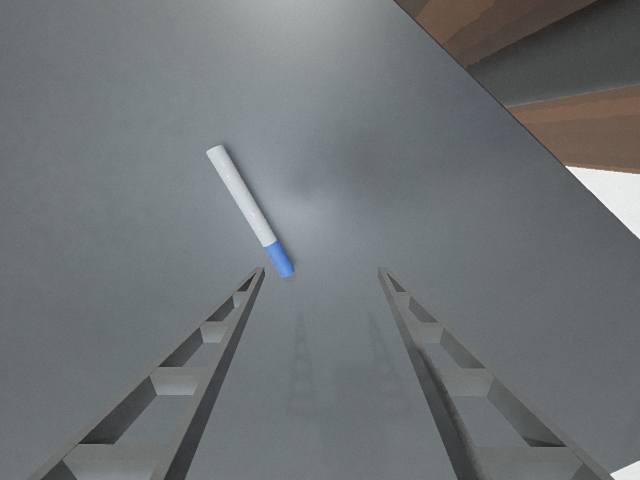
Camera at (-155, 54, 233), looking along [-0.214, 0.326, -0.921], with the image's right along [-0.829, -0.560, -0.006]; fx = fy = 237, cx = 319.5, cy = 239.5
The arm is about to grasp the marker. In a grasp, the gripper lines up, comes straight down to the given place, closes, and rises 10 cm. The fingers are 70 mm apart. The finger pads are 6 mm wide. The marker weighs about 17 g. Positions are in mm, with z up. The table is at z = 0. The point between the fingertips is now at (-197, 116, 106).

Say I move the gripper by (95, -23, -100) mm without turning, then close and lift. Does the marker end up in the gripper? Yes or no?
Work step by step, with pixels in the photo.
Open fingertips: (208, 142) and (286, 142)
Their height above the table: 6 mm
Way in: clear.
The fingers overlap it by 8 mm from their tips.
They only catch its edge, so the first finger pushes it aside.
Answer: No
